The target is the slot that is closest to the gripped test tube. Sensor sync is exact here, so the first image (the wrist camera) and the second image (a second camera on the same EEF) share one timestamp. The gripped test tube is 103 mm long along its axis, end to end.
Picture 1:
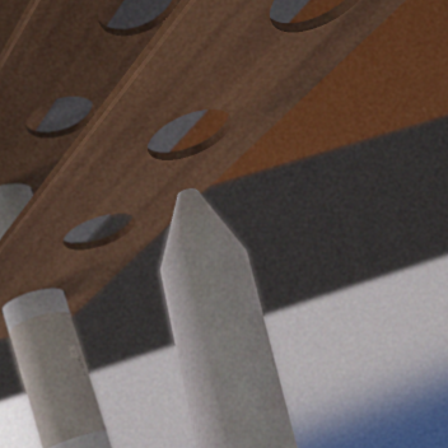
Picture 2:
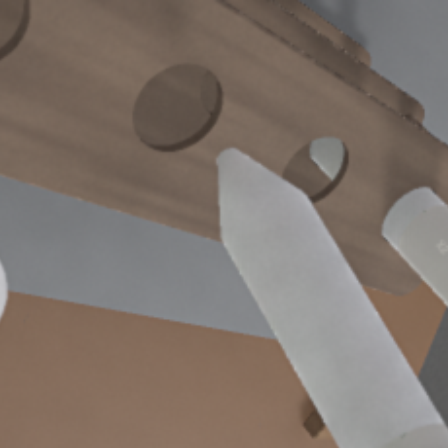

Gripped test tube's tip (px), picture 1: (188, 194)
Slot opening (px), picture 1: (189, 136)
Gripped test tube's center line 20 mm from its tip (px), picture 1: (215, 311)
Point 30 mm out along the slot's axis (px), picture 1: (260, 310)
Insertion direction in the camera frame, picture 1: [-0.33, -0.88, 0.34]
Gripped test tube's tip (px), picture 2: (228, 157)
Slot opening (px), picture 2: (179, 109)
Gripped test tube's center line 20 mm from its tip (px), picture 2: (291, 265)
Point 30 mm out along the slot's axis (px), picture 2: (298, 245)
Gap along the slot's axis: 7.9 mm
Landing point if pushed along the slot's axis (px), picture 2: (199, 124)
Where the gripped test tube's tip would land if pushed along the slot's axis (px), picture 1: (171, 151)
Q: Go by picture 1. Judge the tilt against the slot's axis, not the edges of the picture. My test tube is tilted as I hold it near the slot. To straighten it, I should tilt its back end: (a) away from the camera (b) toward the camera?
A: a
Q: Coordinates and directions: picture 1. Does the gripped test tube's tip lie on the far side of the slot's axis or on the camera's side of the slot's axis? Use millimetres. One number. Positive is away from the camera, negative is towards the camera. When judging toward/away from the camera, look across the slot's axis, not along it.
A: 2.8
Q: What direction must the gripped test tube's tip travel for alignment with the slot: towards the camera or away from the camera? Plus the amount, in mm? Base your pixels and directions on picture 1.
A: 2.8 mm towards
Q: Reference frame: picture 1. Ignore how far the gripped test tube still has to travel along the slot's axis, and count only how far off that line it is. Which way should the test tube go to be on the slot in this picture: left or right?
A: right
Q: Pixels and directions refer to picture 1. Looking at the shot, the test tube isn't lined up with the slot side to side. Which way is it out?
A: Left
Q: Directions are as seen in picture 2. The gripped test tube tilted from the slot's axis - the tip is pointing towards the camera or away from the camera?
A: Towards
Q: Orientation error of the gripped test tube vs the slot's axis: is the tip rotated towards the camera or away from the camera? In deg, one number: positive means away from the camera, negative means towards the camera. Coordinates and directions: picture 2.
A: -3
